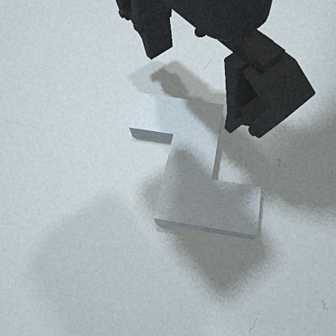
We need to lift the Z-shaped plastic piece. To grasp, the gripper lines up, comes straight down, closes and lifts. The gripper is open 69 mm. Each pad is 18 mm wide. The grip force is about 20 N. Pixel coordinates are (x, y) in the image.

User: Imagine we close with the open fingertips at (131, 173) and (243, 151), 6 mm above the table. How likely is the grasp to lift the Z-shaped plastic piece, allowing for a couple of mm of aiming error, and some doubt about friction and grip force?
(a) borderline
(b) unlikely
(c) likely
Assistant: c
